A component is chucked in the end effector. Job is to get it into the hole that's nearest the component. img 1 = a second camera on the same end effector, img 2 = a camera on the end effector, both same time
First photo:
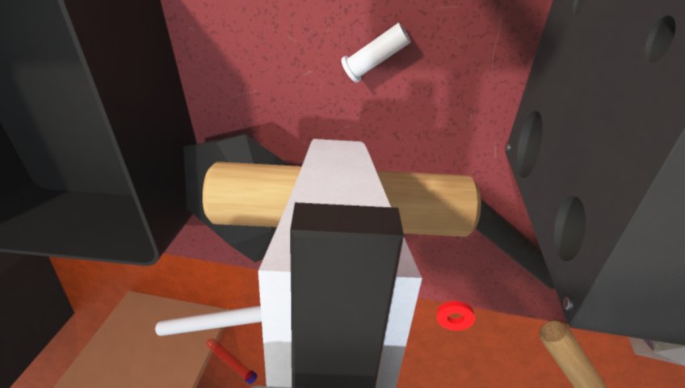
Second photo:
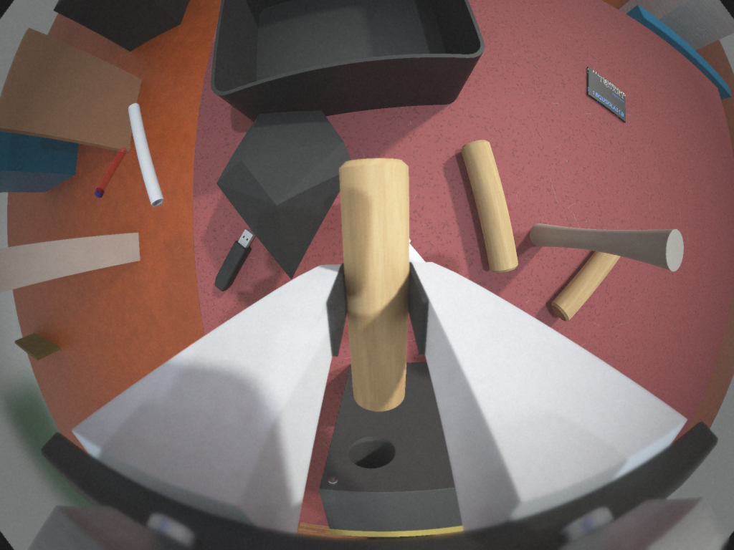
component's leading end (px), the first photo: (471, 206)
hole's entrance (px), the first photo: (568, 228)
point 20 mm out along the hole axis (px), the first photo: (510, 220)
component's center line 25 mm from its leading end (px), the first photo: (401, 202)
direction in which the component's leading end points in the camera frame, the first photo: [1.00, 0.05, 0.03]
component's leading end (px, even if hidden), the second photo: (379, 396)
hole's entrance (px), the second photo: (371, 451)
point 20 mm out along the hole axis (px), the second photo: (370, 422)
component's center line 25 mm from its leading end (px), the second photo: (378, 349)
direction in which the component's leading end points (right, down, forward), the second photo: [0.03, 0.95, 0.31]
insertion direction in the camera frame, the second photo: [0.04, 0.99, 0.16]
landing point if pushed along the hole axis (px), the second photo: (380, 452)
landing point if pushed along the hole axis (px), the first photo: (573, 219)
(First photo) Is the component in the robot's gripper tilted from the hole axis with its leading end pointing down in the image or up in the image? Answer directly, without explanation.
up
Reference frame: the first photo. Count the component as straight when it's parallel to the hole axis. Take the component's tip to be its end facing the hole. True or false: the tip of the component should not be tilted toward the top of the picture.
True
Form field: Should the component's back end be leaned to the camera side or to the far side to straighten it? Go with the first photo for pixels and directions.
The back end should be leaned 8° to the far side.
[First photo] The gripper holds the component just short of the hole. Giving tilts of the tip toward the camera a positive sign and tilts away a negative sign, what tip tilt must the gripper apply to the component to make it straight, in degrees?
+8°
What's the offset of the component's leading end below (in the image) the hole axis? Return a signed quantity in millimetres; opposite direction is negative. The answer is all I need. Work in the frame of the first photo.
-3.3
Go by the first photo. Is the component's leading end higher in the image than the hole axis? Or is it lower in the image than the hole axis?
higher
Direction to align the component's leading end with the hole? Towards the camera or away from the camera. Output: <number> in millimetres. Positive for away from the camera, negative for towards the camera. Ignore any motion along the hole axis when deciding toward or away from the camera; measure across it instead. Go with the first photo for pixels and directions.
2.7
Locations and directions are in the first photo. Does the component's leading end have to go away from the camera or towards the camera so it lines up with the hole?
away
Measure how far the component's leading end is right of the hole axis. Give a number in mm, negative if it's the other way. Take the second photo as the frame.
4.2
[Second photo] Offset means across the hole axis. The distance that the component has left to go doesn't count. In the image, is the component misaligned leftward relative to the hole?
No
